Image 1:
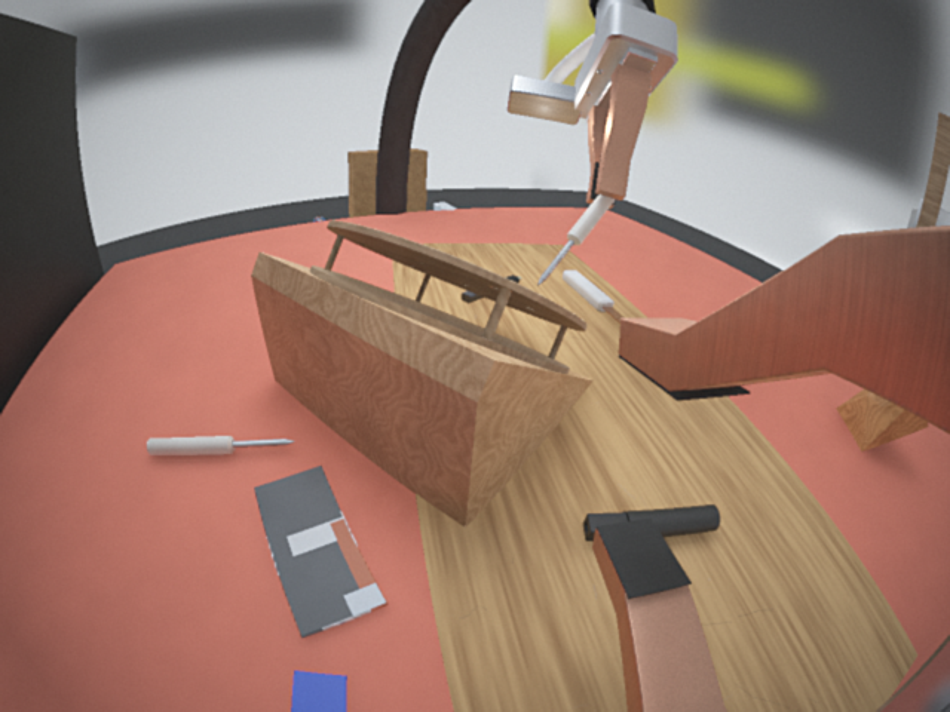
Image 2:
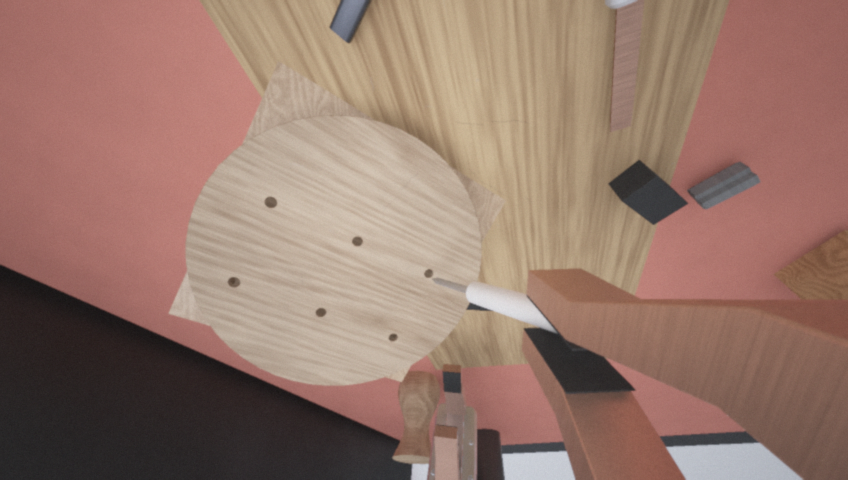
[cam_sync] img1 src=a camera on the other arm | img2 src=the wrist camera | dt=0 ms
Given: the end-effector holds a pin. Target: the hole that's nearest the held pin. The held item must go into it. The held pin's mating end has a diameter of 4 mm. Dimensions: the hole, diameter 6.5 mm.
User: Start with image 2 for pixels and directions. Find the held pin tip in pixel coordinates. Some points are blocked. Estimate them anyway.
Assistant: (432, 279)

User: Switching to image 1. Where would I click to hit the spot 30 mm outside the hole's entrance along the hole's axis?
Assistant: (549, 259)

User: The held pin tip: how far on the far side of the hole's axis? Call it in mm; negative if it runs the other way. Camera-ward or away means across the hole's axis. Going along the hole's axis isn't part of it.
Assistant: 0.8

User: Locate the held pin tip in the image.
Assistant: (537, 285)

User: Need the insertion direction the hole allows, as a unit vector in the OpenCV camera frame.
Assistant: [-0.38, 0.92, 0.10]

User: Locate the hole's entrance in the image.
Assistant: (531, 303)

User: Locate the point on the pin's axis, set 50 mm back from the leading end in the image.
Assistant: (580, 230)

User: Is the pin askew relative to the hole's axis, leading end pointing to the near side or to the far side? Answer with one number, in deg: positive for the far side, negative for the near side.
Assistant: -13

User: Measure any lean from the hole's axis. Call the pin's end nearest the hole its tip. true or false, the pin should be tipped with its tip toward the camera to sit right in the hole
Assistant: false

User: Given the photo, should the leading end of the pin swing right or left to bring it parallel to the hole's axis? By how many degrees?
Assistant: Right, 15 degrees

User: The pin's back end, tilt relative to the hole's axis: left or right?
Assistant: Right

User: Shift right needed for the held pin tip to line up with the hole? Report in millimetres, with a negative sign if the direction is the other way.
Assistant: 0.9

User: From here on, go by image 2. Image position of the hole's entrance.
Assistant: (428, 273)

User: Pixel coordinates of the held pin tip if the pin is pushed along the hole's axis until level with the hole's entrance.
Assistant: (427, 272)

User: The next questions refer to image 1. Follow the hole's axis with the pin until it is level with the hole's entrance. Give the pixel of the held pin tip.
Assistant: (530, 302)

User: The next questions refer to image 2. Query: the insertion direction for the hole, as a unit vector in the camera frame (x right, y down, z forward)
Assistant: [-0.23, -0.26, 0.94]

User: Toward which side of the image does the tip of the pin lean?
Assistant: Left

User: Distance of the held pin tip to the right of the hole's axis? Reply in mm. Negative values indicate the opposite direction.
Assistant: -0.8

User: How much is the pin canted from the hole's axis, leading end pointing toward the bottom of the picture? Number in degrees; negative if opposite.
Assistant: 11
